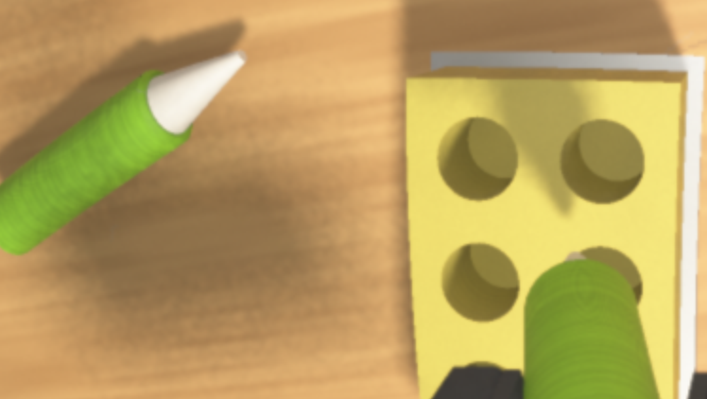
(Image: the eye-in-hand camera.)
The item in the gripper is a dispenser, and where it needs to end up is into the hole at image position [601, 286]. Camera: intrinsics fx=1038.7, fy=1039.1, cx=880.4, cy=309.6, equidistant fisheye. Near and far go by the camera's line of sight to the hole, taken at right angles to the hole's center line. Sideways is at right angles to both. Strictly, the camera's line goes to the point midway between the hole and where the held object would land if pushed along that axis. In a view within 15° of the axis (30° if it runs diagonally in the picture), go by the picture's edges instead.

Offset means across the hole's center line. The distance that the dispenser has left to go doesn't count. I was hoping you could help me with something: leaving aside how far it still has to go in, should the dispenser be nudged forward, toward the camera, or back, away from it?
back

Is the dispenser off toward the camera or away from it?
toward

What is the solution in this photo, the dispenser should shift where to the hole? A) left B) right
B

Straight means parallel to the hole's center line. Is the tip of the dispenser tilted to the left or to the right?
The tip is tilted to the left.
